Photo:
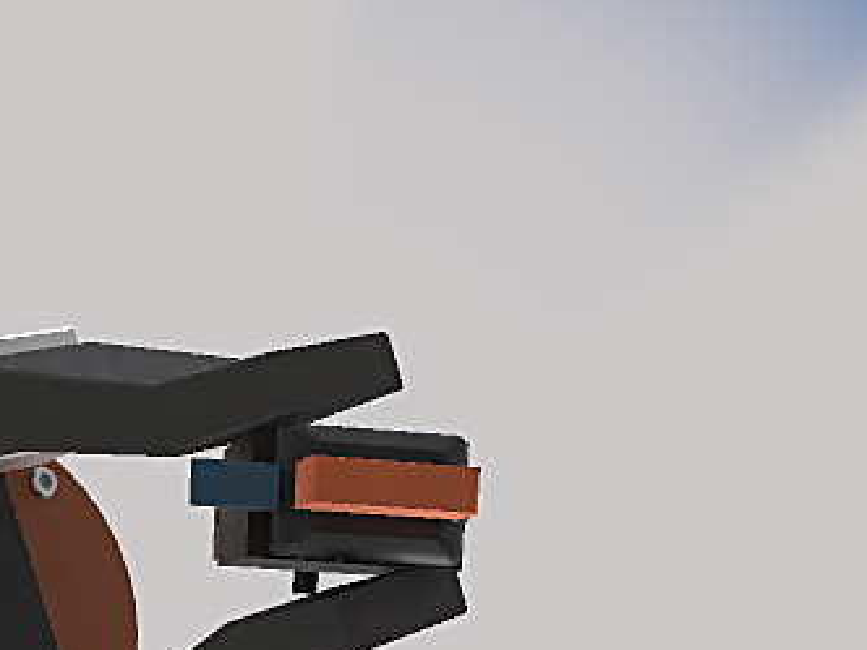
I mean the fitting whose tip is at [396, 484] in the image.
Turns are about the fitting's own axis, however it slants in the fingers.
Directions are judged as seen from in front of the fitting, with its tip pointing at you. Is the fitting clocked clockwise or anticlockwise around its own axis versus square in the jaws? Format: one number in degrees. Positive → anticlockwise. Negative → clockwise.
-20
